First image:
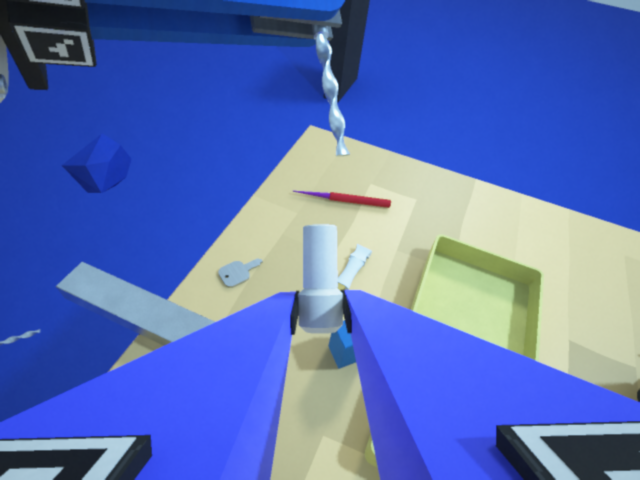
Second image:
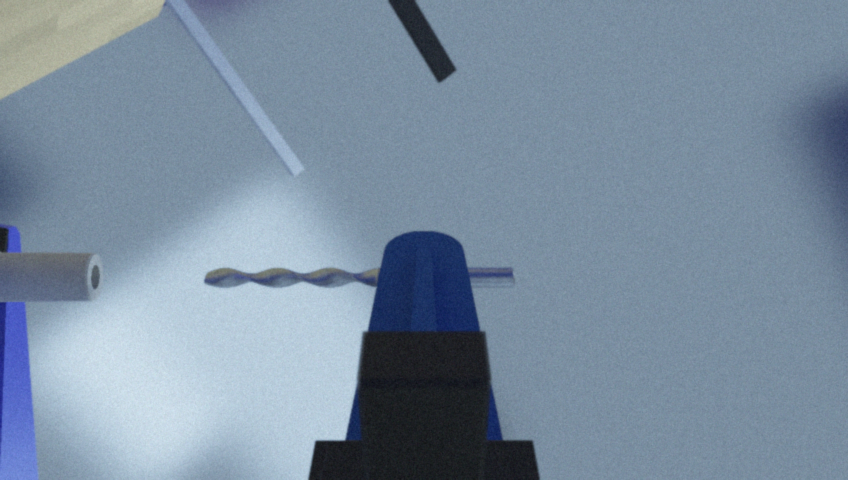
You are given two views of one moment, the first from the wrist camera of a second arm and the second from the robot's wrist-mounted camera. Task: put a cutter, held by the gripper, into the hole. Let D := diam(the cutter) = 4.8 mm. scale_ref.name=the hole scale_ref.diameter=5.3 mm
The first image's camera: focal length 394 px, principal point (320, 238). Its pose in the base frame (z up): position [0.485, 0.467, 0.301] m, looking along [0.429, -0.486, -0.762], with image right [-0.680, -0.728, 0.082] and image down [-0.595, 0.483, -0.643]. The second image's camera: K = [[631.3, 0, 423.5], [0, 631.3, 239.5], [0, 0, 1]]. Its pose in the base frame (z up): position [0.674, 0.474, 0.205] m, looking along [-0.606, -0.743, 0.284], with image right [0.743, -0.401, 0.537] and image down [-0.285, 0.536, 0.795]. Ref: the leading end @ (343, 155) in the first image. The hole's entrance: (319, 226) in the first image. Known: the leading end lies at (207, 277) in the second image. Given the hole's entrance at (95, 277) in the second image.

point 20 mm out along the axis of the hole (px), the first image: (319, 161)
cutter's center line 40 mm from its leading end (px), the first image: (320, 34)
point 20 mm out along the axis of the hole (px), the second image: (193, 277)
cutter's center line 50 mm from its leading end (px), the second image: (424, 277)
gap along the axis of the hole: 22 mm
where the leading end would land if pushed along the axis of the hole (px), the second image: (107, 277)
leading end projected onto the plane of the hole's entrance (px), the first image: (343, 225)
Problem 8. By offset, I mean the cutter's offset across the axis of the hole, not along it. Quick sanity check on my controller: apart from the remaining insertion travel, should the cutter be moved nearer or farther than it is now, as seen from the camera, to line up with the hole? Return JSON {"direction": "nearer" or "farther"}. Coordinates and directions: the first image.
{"direction": "farther"}
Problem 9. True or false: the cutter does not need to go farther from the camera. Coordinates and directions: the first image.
False
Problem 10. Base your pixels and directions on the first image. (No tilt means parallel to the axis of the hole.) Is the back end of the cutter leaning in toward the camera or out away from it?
away
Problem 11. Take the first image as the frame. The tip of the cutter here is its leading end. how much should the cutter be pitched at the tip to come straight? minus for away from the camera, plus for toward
-2°
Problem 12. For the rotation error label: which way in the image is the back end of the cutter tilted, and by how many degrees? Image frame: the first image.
Left, 9°
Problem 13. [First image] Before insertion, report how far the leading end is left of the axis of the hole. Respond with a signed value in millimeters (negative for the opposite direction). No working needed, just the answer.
-7
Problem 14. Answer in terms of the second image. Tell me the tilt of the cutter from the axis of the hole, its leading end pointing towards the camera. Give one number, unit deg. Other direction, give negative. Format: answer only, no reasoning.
-9
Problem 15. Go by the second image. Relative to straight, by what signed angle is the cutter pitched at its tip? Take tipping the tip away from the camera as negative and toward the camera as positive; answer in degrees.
-9°
